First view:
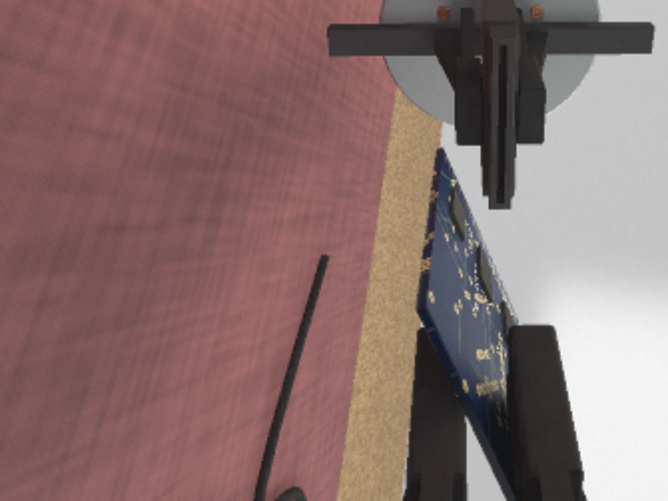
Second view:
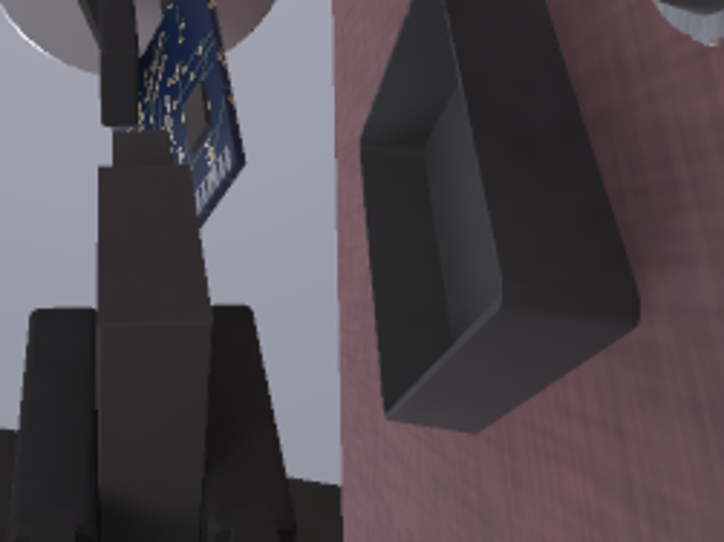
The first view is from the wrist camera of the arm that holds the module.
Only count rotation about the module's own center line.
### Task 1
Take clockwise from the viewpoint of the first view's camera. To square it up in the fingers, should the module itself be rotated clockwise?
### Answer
yes
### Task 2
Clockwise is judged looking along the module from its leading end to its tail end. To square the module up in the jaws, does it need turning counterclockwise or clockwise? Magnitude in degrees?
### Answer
counterclockwise, 21.4 degrees
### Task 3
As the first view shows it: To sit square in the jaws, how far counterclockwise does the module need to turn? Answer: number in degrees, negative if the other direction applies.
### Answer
-21.4
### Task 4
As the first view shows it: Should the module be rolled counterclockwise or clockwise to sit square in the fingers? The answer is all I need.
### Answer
clockwise
